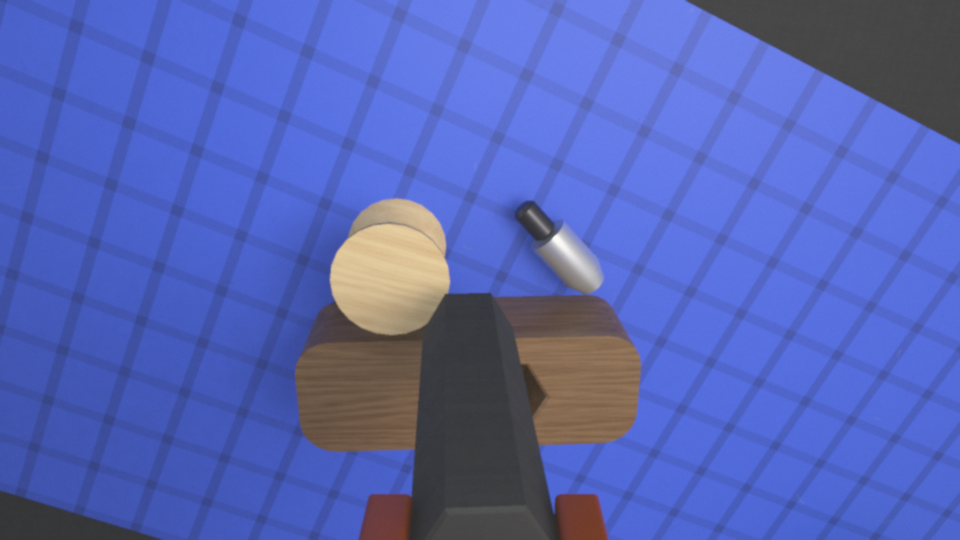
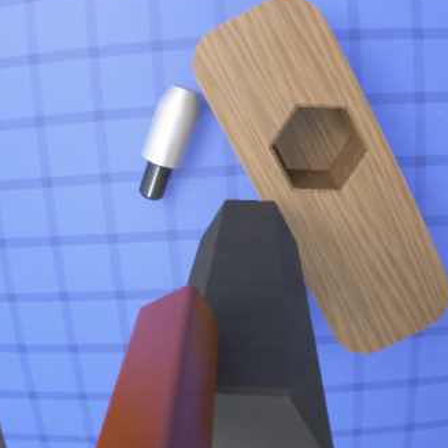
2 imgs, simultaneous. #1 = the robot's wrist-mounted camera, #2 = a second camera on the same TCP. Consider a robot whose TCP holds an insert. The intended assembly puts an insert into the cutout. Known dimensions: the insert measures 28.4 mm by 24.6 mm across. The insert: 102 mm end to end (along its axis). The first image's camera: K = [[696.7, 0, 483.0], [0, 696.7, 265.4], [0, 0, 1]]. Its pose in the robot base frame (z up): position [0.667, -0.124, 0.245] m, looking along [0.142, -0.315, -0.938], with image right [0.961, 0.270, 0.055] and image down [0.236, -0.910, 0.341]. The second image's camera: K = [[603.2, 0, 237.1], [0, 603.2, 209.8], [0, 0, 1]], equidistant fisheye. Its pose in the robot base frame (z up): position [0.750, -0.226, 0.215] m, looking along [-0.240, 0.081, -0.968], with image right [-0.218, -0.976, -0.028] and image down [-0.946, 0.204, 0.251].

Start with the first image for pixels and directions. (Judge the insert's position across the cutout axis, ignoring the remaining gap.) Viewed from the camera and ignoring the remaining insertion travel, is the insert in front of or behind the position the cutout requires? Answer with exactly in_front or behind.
in_front

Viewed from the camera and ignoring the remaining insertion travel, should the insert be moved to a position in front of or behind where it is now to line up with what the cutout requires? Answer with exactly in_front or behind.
behind

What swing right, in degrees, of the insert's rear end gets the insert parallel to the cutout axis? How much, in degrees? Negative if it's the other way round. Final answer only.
0.1
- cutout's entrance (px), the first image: (505, 398)
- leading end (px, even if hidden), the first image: (468, 328)
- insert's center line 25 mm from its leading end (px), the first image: (470, 365)
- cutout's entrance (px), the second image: (320, 149)
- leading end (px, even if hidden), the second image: (248, 239)
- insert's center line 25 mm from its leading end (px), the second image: (247, 269)
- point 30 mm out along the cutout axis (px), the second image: (332, 167)
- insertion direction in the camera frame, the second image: [0.03, -0.25, 0.97]
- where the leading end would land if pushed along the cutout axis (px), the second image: (249, 231)
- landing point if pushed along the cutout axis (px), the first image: (467, 317)

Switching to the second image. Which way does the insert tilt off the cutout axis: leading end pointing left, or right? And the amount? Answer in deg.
0.4° right

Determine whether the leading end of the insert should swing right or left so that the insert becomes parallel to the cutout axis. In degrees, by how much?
0.4° left

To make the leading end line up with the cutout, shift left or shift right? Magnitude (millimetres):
21.2 mm right

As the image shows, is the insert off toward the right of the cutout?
No
